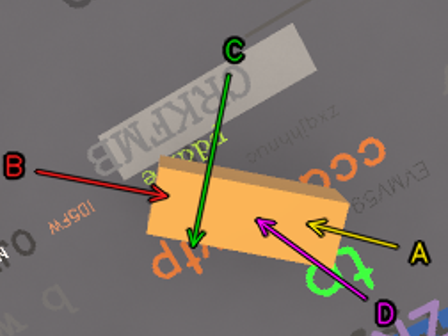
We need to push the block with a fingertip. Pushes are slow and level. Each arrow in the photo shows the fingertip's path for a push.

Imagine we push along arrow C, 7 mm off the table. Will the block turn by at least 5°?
Yes
